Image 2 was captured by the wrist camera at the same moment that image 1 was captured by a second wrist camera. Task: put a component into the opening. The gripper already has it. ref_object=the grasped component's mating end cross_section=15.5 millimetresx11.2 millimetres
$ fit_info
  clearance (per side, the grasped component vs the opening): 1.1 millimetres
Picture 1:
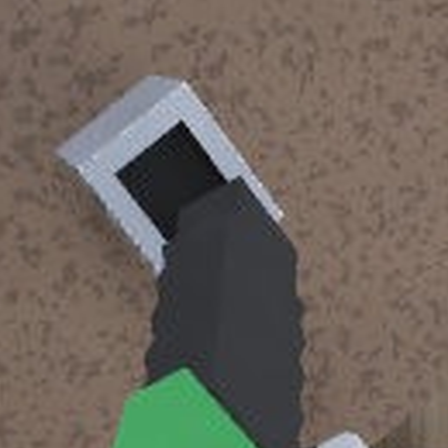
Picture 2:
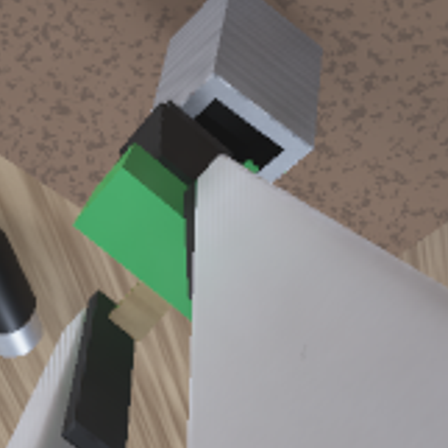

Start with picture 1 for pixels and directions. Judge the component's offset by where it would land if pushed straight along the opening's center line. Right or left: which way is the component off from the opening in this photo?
It's off to the right.
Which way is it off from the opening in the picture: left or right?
Right
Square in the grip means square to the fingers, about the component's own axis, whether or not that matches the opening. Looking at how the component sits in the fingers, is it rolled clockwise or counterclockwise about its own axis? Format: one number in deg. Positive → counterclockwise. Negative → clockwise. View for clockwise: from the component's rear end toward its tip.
+0.2
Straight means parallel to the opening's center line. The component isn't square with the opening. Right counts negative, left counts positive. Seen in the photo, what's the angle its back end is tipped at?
14.3°
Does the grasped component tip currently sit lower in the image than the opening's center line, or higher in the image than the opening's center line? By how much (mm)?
lower, 5 mm
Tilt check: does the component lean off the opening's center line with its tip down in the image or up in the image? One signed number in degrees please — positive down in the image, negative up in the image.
-23.7
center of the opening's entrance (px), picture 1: (183, 193)
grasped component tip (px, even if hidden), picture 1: (239, 228)
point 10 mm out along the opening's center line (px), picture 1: (195, 200)
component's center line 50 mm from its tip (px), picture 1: (221, 436)
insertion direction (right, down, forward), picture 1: [-0.28, -0.31, 0.91]
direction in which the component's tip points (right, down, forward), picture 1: [-0.01, -0.68, 0.73]
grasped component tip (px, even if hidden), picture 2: (181, 147)
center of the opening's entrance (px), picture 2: (228, 144)
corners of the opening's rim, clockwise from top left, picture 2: (172, 138), (215, 97), (285, 149), (240, 187)
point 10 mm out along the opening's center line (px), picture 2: (223, 177)
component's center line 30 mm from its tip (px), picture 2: (183, 184)
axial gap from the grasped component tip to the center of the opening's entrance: 5 mm
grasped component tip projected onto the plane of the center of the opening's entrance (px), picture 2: (185, 129)
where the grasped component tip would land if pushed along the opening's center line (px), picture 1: (232, 223)
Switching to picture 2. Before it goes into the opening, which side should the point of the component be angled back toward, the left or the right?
It should be angled back toward the right.
